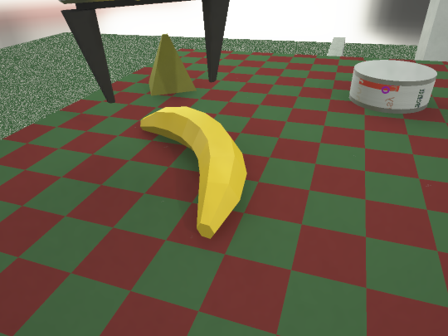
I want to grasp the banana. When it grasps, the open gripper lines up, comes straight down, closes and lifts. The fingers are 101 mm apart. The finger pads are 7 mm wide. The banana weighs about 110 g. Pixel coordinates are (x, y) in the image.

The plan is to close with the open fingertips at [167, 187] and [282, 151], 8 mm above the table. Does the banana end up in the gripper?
Yes.
